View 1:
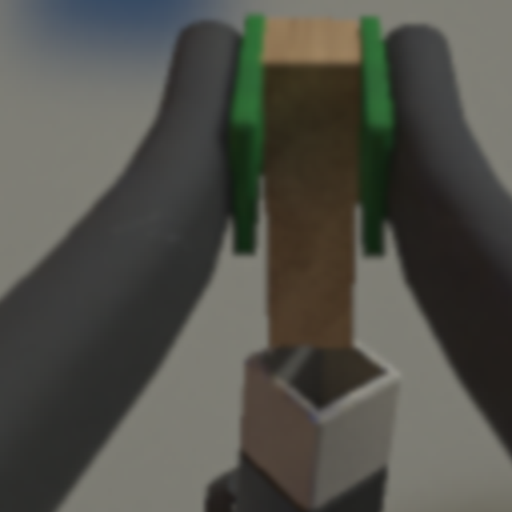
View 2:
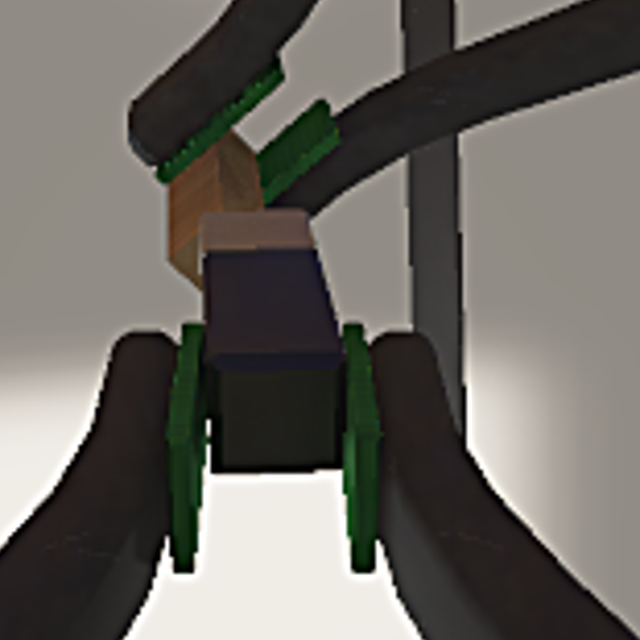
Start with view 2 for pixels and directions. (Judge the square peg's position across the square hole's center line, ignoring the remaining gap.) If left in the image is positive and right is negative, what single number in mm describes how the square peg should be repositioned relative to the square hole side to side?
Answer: -4 mm
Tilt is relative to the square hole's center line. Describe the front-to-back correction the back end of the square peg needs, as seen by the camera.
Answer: Leaning away from the camera
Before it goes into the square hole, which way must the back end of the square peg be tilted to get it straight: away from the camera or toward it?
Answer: The back end must be tilted 5.6° away from the camera.
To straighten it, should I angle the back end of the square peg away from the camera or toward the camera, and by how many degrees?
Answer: Away from the camera, 5.6 degrees
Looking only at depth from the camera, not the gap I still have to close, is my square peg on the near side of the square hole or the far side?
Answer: It's on the far side.
